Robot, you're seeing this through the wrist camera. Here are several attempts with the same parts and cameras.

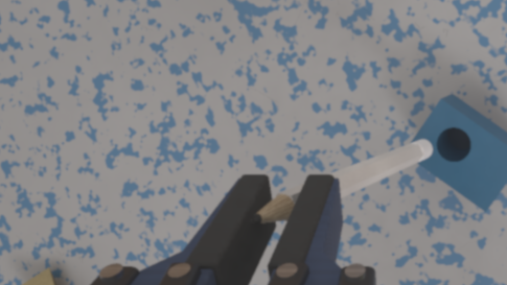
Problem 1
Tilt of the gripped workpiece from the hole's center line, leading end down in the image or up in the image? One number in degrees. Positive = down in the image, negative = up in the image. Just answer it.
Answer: -1

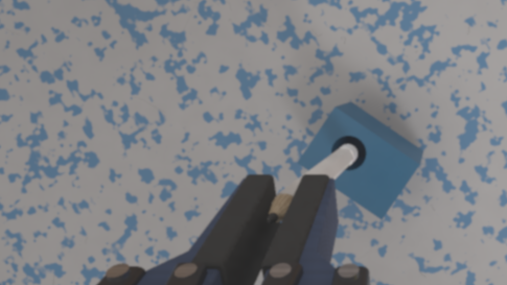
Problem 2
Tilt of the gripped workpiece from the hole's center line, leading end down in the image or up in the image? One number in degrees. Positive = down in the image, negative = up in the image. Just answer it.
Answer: 0

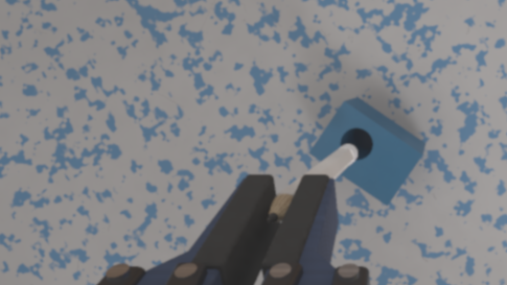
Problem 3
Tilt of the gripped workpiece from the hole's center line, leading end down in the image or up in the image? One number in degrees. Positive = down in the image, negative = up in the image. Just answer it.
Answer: 0

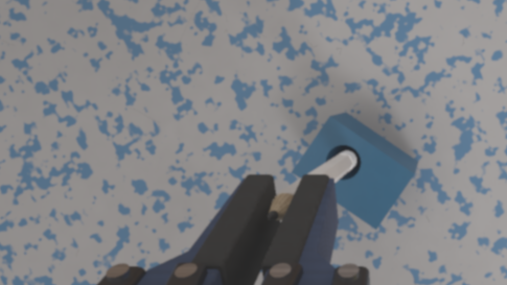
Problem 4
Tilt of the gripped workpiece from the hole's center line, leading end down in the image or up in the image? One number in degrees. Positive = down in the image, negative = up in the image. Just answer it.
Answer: 0

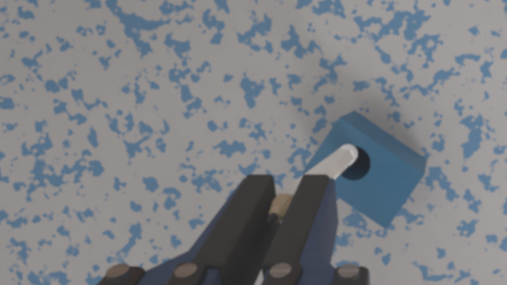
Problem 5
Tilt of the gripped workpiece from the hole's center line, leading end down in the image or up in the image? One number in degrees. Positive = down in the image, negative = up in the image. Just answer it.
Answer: 0
